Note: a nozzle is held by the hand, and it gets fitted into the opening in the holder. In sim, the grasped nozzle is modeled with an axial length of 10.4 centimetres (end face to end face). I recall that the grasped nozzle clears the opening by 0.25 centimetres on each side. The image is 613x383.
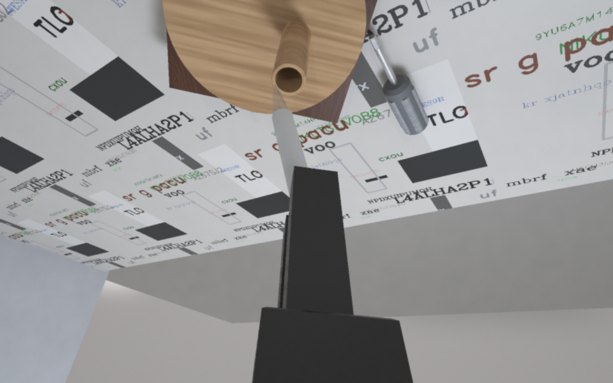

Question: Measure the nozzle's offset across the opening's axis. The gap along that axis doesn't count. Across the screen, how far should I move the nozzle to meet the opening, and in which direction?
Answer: 6.5 mm to the right
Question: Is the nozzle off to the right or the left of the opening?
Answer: It's off to the left.
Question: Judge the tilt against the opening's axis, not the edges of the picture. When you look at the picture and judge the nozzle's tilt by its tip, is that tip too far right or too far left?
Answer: The tip is too far left.
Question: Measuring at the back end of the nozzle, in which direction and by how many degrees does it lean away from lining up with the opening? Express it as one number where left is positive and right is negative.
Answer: -15°
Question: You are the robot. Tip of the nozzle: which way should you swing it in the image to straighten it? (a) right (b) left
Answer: a
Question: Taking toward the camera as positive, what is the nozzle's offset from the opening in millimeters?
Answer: -2.4 mm
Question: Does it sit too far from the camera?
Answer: Yes.
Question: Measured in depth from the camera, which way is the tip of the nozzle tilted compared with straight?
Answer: Toward the camera
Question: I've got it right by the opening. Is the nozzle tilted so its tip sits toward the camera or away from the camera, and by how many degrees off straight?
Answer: Tip toward the camera, 2°
